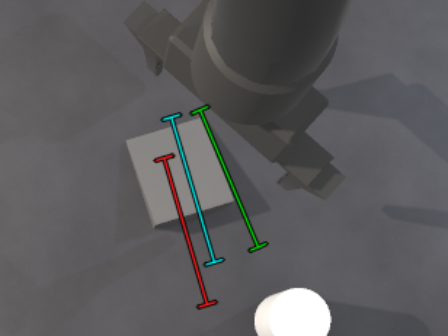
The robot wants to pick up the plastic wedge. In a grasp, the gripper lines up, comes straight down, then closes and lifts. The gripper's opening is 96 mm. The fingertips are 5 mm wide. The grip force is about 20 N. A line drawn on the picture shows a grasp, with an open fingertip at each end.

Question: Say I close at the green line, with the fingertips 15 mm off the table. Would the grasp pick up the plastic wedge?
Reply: No.
